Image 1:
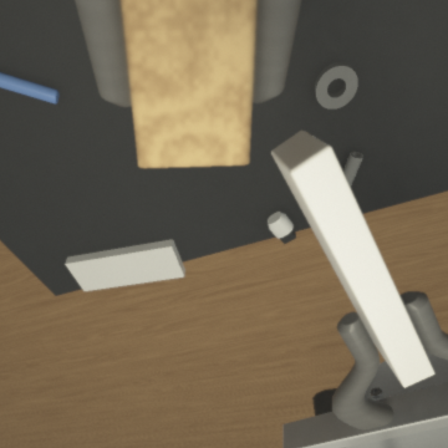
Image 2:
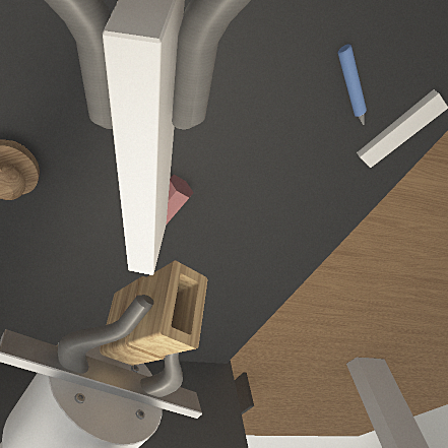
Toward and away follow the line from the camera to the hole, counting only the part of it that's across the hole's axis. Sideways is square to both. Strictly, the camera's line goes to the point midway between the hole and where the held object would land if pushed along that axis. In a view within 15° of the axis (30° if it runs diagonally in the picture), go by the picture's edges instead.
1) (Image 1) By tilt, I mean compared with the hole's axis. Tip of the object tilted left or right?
Left

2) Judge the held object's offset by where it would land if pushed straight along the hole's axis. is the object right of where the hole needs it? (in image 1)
yes

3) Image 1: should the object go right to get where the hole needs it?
no

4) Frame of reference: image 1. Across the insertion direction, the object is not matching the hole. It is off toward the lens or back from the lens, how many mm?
Back from the lens, 17 mm.
